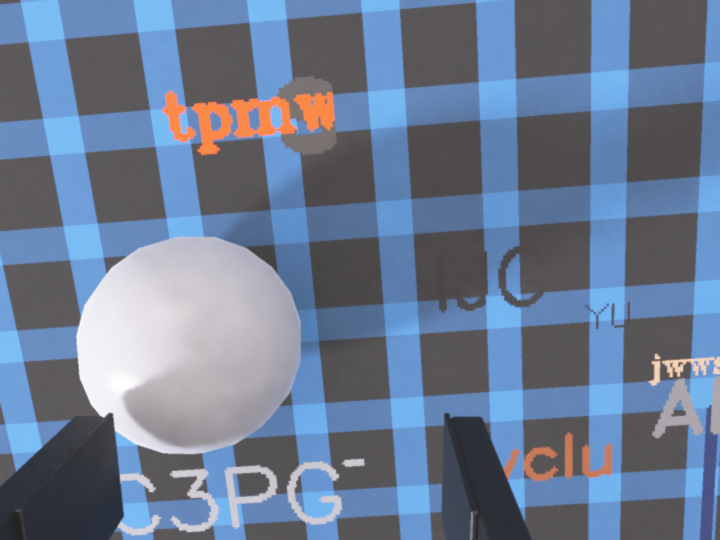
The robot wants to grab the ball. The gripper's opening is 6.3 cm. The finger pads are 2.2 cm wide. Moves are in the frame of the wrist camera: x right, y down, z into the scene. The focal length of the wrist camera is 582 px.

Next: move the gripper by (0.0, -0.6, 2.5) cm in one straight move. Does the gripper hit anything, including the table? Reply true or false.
true
